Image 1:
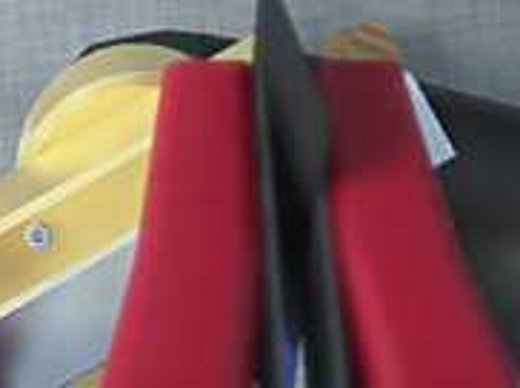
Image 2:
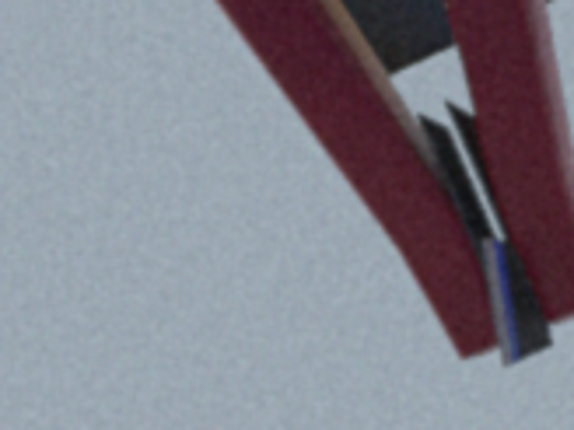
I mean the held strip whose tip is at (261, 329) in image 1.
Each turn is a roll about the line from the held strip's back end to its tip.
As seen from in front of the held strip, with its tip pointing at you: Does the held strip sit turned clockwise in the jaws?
Yes

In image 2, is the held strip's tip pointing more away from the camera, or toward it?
Toward
